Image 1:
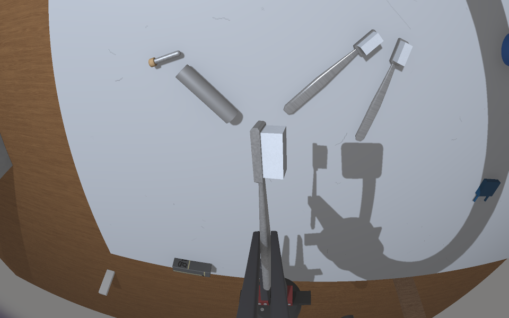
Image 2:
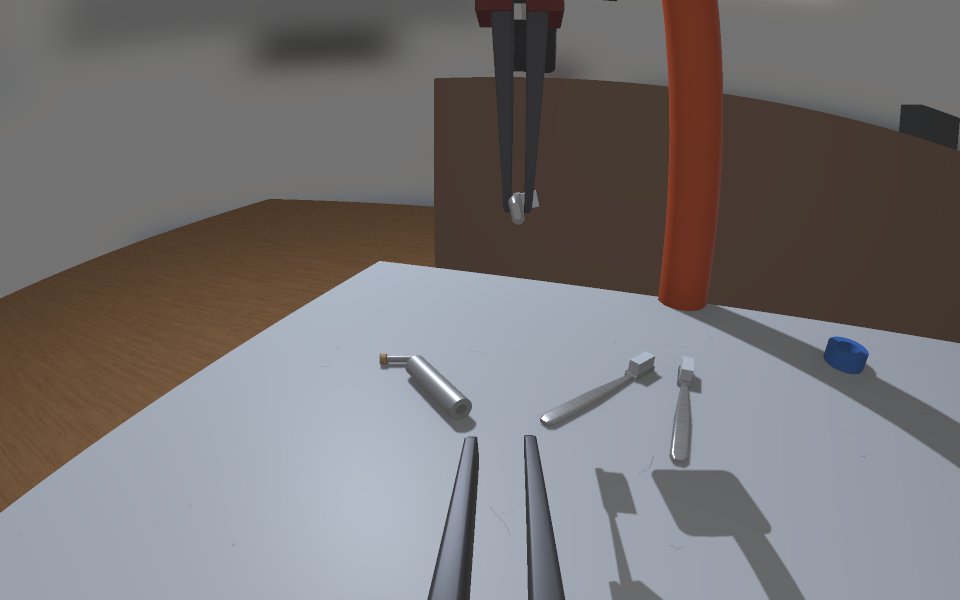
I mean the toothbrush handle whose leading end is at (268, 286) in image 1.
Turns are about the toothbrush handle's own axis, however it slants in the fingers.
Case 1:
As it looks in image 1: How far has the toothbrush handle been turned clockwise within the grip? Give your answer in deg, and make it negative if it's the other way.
13

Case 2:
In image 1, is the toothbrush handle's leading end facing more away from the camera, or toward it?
Away

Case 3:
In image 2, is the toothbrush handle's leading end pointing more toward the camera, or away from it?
Toward

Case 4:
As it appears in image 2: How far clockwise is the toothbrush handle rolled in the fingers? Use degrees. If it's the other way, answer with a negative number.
-13

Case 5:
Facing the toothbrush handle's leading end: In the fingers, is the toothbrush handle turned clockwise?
No

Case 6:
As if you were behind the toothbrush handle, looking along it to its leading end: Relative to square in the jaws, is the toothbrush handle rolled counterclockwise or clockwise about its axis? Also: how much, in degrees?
Clockwise, 13°
